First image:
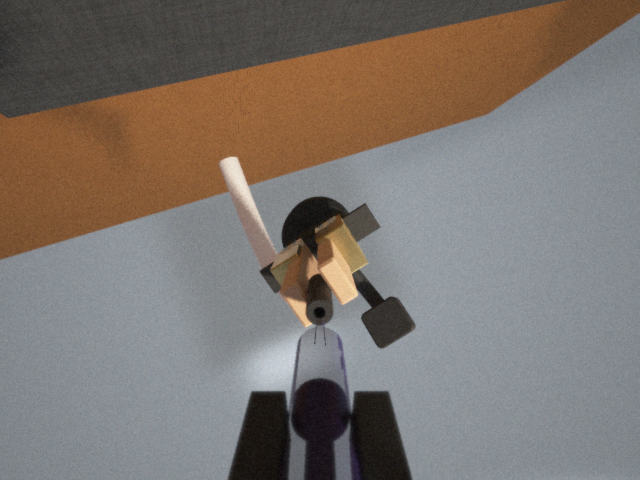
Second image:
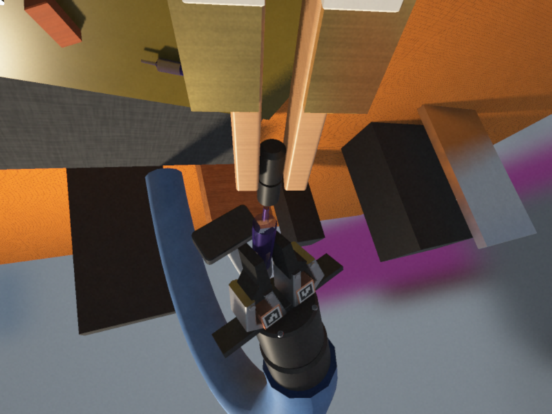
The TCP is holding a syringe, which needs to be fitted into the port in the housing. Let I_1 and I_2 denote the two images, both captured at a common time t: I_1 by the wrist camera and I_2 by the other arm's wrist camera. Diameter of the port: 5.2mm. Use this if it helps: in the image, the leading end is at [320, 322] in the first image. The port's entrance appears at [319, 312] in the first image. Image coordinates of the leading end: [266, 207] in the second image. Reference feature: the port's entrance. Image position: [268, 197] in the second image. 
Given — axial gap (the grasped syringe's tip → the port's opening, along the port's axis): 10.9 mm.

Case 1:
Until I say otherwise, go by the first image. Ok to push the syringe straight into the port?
Yes. It's lined up and straight, so slide it straight in.
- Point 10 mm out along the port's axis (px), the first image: [319, 322]
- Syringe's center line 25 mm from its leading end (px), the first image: [320, 356]
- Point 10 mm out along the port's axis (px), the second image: [267, 206]
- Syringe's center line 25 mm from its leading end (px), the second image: [264, 227]
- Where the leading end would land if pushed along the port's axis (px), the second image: [267, 196]
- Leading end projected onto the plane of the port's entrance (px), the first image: [320, 311]
